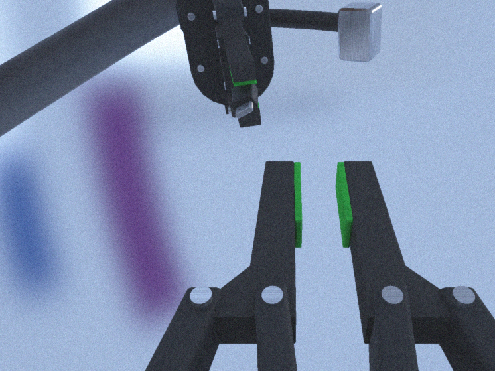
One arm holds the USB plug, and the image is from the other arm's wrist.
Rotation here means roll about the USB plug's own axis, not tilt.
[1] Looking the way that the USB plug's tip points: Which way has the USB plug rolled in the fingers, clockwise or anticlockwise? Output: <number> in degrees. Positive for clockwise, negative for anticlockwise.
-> 23.4
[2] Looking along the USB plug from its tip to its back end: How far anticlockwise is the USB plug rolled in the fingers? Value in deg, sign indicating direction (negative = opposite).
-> 23.4
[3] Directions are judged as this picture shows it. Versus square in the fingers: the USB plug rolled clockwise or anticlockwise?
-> Anticlockwise
